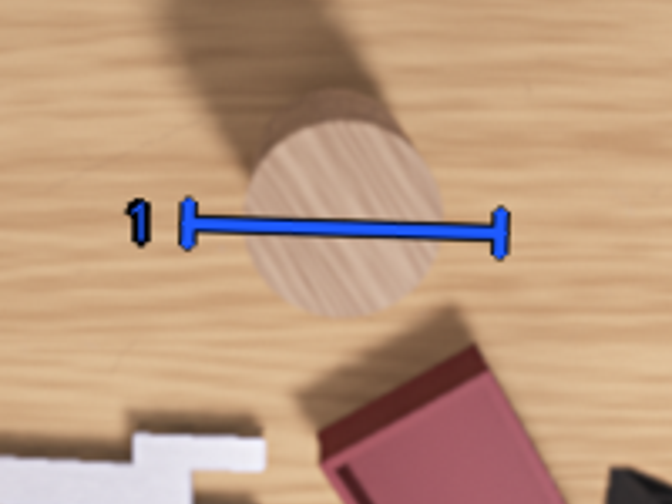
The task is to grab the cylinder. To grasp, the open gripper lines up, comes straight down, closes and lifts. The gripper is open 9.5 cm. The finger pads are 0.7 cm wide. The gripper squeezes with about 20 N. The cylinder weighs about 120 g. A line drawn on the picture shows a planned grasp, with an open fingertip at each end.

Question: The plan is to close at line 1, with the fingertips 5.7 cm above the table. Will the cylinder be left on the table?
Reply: No.
